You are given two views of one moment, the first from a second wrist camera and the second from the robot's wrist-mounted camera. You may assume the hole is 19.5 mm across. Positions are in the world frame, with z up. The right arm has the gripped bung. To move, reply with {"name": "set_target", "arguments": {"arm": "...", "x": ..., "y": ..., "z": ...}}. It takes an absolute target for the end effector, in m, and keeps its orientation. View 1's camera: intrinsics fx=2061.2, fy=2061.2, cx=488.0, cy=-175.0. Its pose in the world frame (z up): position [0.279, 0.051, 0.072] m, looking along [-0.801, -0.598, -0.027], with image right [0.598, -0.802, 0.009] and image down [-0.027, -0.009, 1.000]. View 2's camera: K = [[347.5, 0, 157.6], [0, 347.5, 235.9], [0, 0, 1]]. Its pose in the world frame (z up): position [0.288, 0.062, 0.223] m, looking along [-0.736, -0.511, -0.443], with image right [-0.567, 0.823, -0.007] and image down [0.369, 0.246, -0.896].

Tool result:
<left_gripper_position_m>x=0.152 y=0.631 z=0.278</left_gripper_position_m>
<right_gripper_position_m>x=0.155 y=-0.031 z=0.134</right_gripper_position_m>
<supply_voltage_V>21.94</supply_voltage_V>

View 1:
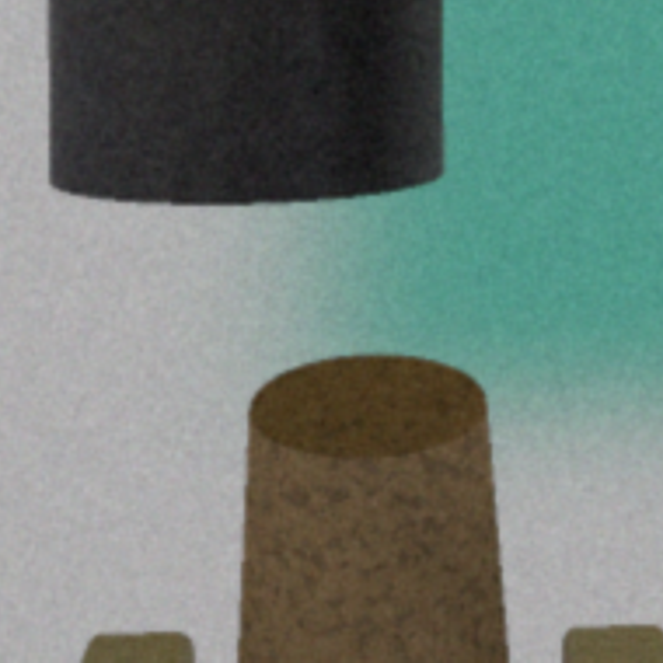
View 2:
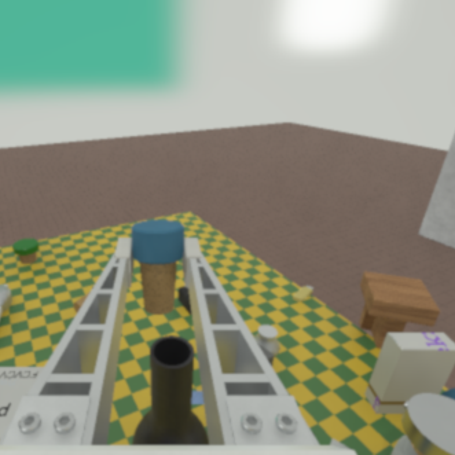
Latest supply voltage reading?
21.94 V
